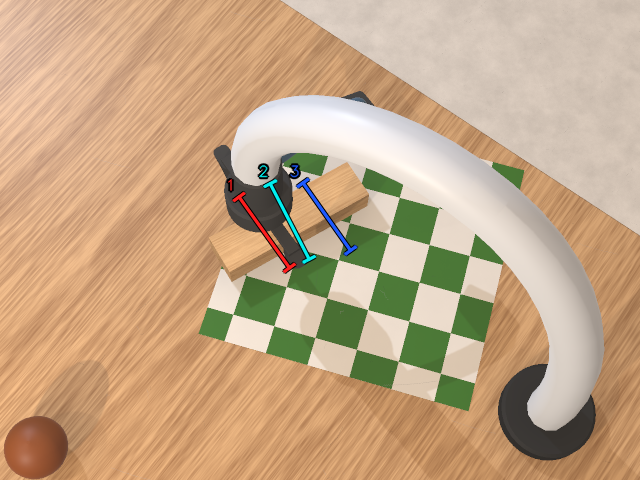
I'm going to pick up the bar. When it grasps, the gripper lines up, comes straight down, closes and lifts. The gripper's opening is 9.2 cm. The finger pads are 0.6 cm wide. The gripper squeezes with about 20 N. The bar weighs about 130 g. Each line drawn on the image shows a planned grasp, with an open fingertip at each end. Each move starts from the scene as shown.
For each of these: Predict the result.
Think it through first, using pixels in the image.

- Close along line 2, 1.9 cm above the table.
Open fingertips: (270, 183) and (309, 259)
Way in: clear.
The fingers overlap it by 1.2 cm from their tips.
Width at the pads: 4.2 cm
Once gripped, the pads press on it about 5° from head-on.
Weight: about 130 g
Center of mass: (289, 221), 0.2 cm horizontally from the middle of where it's gripped
The pads can hold that.
Answer: It's held firmly, and lifts cleanly.

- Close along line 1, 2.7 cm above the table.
Open fingertips: (239, 196) and (289, 267)
Way in: clear.
The fingers overlap it by 0.3 cm from their tips.
Width at the pads: 4.2 cm
Once gripped, the pads press on it head-on.
Weight: about 130 g
Center of mass: (289, 221), 3.1 cm horizontally from the middle of where it's gripped
The pads can hold that.
Answer: It's held firmly, and lifts cleanly.
